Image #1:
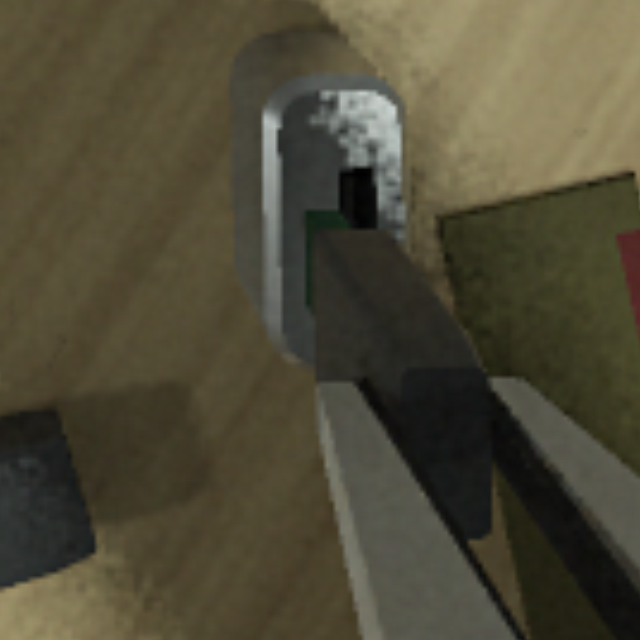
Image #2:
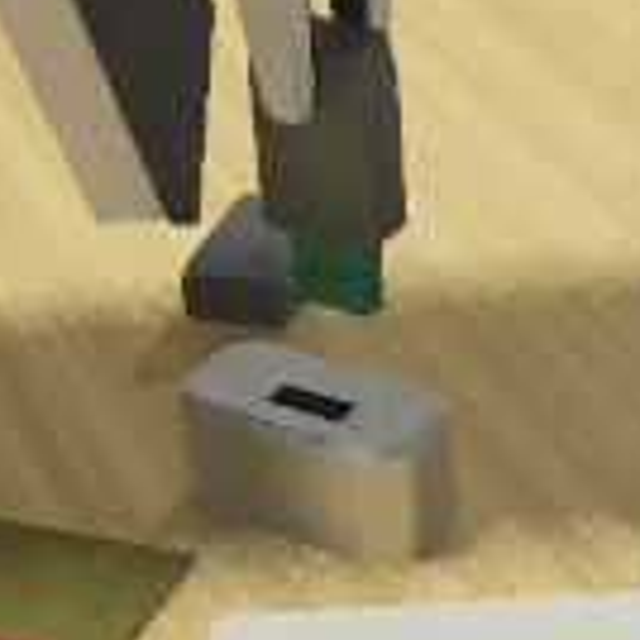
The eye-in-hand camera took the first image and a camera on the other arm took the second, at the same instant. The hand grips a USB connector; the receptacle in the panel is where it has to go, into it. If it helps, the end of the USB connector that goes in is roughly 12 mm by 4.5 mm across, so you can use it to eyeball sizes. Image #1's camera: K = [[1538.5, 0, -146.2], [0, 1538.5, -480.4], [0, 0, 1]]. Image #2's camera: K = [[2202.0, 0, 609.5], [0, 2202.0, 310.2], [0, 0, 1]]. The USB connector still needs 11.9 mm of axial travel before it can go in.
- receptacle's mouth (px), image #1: [358, 215]
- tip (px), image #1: [322, 258]
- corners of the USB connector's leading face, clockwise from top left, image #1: [303, 209], [339, 209], [342, 306], [305, 307]
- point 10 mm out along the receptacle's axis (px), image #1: [384, 251]
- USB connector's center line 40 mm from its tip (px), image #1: [445, 451]
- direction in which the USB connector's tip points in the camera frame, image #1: [0.01, 0.01, 1.00]
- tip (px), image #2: [340, 302]
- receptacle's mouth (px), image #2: [311, 403]
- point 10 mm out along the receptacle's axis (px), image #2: [304, 341]
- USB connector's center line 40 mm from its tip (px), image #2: [320, 33]
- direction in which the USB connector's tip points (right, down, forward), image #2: [0.00, 0.86, 0.51]
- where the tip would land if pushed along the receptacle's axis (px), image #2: [347, 374]
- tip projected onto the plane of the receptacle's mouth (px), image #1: [294, 214]
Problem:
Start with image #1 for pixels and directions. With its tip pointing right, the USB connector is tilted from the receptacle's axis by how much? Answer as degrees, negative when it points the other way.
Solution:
1
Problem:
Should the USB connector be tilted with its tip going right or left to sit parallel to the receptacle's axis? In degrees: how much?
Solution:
left, 1 deg
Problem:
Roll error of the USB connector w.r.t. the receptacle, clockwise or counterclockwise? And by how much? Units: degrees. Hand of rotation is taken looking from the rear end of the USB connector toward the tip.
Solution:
0 deg
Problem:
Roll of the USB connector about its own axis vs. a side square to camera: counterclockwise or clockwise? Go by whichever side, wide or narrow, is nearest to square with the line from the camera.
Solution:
clockwise
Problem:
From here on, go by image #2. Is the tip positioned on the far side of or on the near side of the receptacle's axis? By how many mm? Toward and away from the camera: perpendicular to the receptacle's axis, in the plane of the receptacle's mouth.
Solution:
far side, 6.4 mm
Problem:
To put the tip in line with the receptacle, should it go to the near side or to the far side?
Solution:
near side
